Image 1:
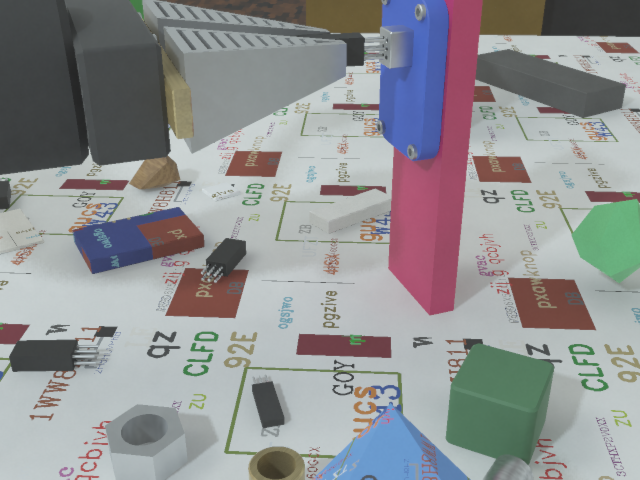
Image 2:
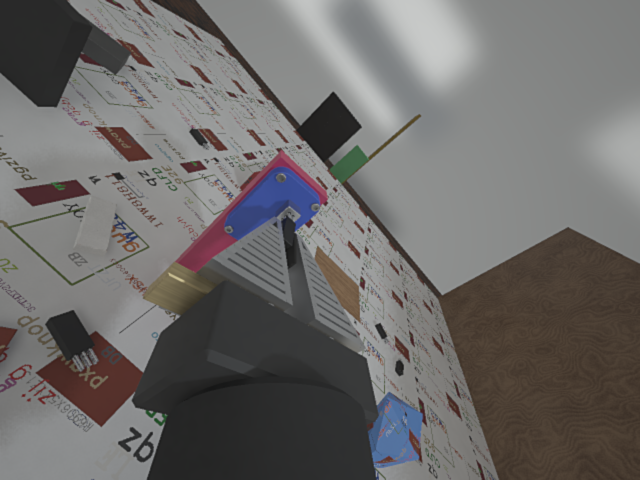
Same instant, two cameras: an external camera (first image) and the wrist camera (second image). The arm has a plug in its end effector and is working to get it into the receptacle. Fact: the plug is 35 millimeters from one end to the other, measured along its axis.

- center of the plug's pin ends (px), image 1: [383, 47]
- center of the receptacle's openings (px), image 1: [384, 47]
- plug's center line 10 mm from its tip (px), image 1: [359, 49]
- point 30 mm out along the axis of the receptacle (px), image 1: [315, 54]
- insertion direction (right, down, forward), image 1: [0.94, -0.16, 0.30]
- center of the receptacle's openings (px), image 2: [287, 218]
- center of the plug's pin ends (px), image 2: [287, 218]
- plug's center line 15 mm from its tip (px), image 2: [284, 229]
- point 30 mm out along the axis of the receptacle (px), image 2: [286, 245]
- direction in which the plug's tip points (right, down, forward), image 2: [0.02, -0.55, 0.84]
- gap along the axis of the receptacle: 0.5 mm
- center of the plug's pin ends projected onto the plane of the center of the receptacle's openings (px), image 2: [287, 217]
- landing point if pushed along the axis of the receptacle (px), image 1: [384, 47]
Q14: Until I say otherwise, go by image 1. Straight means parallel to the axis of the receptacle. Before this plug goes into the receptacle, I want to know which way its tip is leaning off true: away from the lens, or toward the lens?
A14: Toward the lens
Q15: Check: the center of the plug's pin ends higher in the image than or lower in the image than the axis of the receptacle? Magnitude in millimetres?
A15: 0.1 mm higher
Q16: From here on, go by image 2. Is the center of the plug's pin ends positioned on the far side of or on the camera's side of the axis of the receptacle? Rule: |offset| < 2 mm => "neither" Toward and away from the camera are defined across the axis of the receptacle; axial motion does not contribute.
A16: neither
